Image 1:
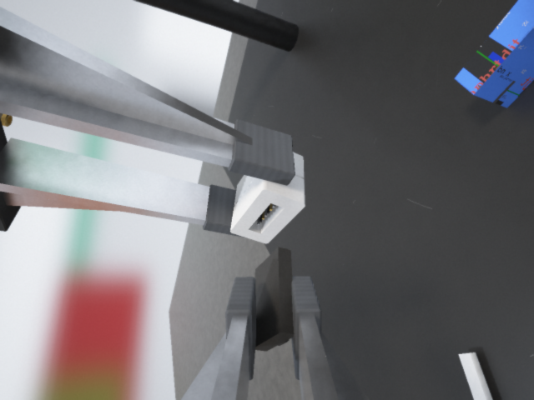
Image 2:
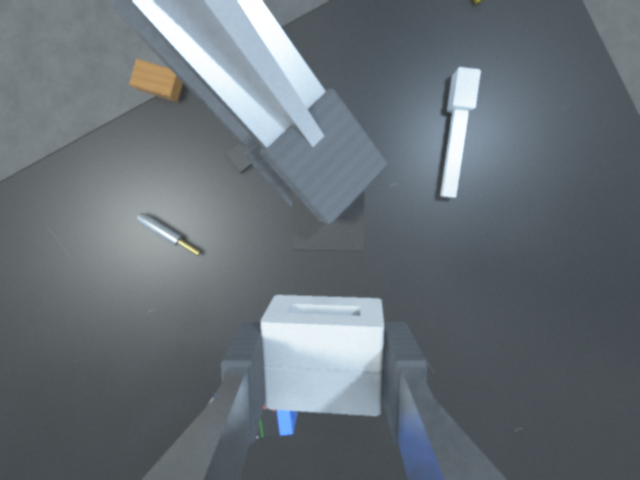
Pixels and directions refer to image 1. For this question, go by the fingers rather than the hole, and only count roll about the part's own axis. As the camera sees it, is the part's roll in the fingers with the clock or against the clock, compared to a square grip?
with the clock

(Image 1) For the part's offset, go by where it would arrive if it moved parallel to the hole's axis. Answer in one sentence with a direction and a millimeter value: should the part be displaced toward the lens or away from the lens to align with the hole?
It should be displaced 2.3 mm toward the lens.

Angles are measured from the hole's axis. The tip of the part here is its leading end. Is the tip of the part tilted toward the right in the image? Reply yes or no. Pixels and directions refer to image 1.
no

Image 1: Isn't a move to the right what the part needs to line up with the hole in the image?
No
